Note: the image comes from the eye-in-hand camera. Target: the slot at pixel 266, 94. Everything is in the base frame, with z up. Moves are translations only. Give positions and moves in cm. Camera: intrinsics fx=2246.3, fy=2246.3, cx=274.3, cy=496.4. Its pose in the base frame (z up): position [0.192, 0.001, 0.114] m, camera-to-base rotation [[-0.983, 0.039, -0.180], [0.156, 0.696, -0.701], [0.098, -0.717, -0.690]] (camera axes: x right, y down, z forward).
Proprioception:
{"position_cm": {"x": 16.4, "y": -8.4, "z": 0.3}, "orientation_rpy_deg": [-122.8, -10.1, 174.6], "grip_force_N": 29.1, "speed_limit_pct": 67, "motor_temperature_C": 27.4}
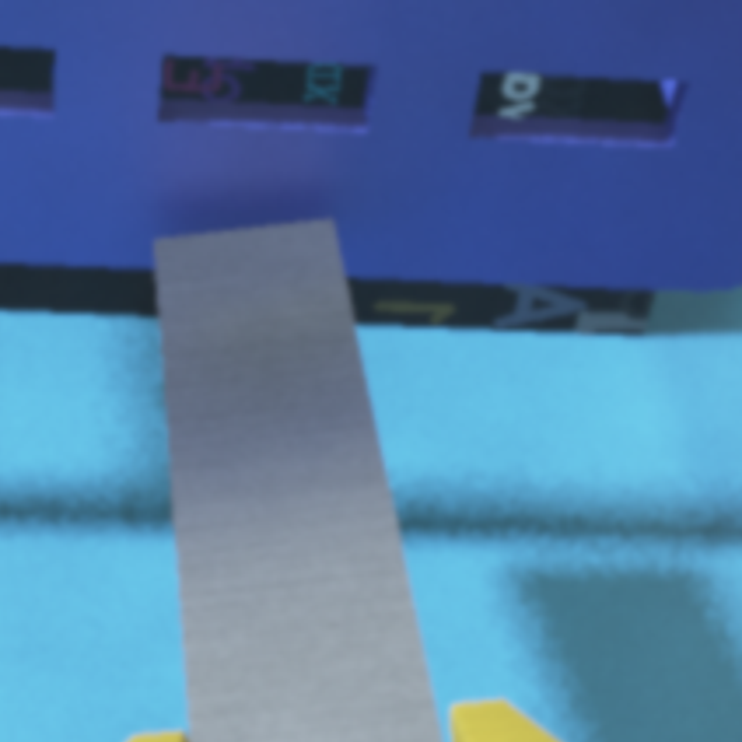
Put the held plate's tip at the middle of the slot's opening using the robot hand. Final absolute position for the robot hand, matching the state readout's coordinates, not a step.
{"x": 16.3, "y": -8.7, "z": 1.7}

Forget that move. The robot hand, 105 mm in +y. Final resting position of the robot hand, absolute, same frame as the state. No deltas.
{"x": 16.4, "y": 2.1, "z": 0.3}
